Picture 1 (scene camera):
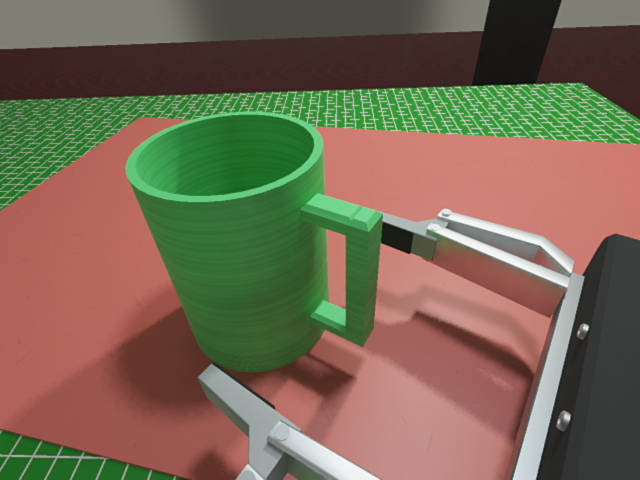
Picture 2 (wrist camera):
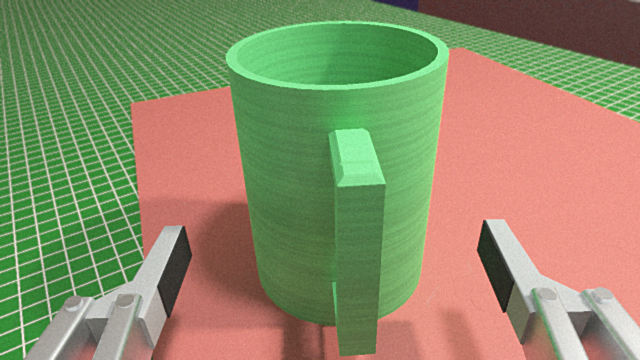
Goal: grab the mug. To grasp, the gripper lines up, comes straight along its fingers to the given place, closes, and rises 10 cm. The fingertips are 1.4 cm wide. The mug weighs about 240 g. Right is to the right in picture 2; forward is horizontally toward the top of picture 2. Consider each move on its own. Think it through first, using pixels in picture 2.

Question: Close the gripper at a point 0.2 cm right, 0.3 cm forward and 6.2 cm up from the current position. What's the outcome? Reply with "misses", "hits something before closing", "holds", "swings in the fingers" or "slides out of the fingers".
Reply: Open fingertips: (156, 70) and (520, 59)
Their height above the table: 10.7 cm
Way in: clear.
The fingers overlap it by 0.6 cm from their tips.
They meet a corner or a slope.
That's too steep for friction to hold.
Answer: slides out of the fingers

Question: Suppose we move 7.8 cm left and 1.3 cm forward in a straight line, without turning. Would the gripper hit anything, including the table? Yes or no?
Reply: Path of the gripper's tip: (332, 238) to (130, 221)
Height above the table: 4.5 cm to 4.5 cm
After 2.8 cm, a finger hits the mug at (398, 243).
Answer: Yes
